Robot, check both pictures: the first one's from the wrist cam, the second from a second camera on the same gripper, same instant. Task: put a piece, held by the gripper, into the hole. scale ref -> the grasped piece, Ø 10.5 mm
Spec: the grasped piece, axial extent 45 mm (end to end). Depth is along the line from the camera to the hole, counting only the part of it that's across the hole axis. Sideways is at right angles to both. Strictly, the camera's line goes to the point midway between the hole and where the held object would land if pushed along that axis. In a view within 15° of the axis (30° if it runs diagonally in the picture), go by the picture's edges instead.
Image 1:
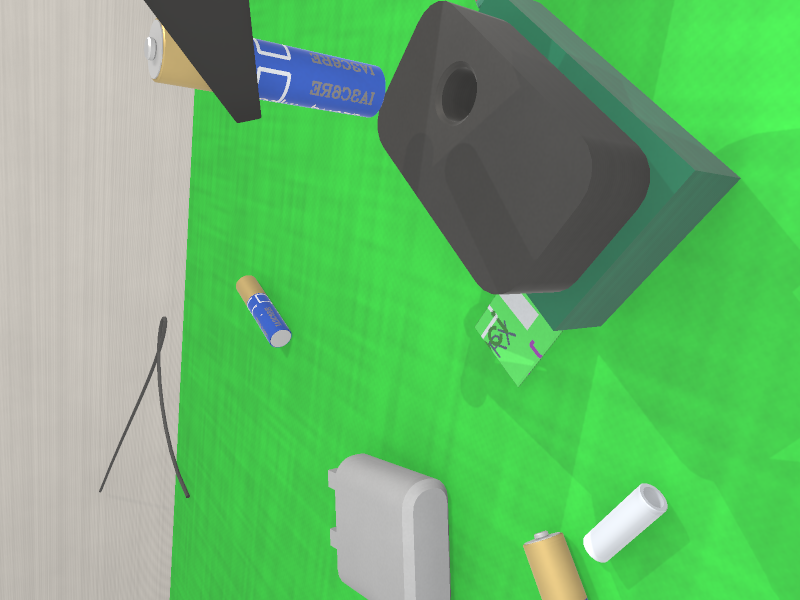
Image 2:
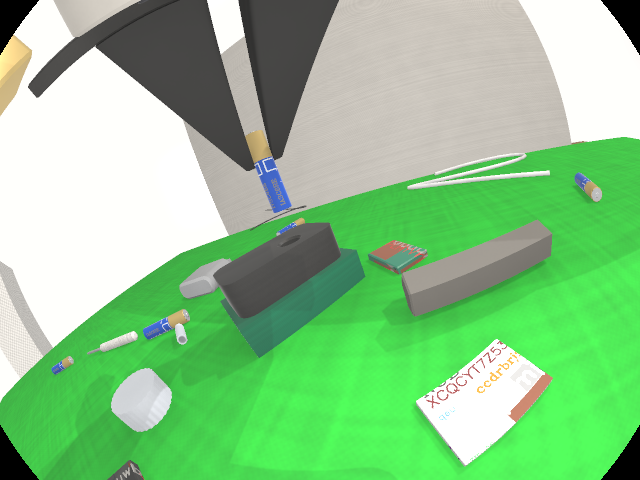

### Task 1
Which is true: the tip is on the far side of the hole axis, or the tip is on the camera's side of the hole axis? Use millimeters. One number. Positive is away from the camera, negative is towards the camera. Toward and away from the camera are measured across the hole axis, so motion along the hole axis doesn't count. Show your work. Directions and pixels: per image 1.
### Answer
Image 1: tip at (373, 92), hole at (455, 94)
Image 2: tip at (282, 209), hole at (289, 240)
Let g be the gap along the axis, d the offset away from image 1's camera, and s the offset downward in image 1
s ≈ 3.0 mm
In image 1 it looks 17.0 mm out along the axis: 0.76 g + 0.64 d - 0.01 s = 17.0
In image 2 it looks 3.4 mm across the axis (right is positive): 0.66 d - 0.75 s = 3.4
Solving: g = 15.2 mm, d = 8.6 mm
So: 8.6

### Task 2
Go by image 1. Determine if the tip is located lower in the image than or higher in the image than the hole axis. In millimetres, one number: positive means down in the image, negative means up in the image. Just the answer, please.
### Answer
3.0

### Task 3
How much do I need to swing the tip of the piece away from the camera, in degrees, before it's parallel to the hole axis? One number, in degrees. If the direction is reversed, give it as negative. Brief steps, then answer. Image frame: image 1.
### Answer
If it were straight, the piece would be seen about 57° from end-on
It's seen about 58° from end-on
Its tail end leans 58 - 57 = 1° away from the camera, so its tip points towards the camera
So: 1
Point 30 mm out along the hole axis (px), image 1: (333, 67)
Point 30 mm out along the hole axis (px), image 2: (265, 185)
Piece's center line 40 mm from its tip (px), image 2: (255, 140)
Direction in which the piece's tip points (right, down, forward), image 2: [0.35, 0.90, 0.27]
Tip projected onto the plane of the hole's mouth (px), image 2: (293, 234)
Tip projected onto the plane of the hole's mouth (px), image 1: (427, 103)

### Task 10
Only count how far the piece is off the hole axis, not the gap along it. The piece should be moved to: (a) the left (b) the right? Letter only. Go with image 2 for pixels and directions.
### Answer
a

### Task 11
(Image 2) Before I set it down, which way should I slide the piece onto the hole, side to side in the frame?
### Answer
Left

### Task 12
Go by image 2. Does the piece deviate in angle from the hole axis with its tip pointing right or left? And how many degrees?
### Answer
Left, 1°
